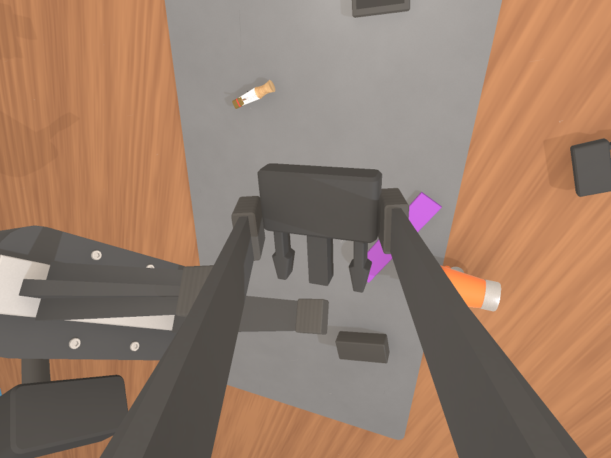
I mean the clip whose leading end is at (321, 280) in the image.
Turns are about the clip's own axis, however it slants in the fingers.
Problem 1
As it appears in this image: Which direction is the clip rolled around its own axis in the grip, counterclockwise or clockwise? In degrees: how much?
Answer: Clockwise, 19°

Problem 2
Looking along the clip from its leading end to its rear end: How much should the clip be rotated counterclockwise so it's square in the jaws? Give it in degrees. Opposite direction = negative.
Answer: -19

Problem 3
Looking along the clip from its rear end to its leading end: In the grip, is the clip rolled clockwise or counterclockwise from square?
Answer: Clockwise

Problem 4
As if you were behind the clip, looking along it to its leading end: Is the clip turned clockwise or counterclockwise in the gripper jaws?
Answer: Clockwise
